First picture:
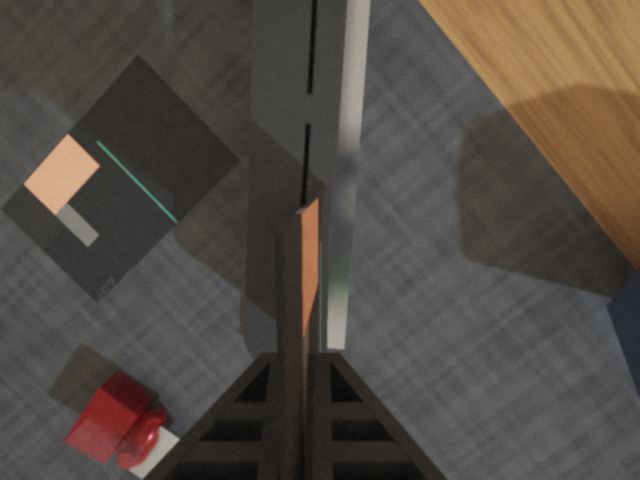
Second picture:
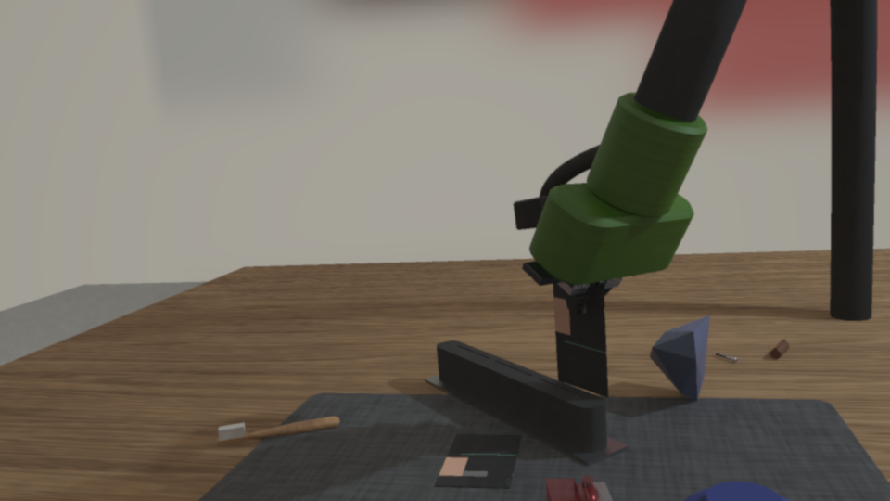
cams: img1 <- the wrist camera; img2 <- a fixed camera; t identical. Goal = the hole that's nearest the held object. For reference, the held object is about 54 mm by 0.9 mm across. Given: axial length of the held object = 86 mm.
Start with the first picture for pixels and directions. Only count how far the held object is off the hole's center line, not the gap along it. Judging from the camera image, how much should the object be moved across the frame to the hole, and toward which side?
7 mm toward the left
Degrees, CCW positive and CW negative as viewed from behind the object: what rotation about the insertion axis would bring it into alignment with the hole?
-3°
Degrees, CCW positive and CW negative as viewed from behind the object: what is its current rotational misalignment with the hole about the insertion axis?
3°
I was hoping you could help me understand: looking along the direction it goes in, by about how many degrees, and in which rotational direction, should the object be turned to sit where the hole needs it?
3° clockwise
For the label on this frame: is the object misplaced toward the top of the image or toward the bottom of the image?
Bottom
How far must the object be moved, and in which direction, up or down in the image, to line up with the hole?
18 mm up
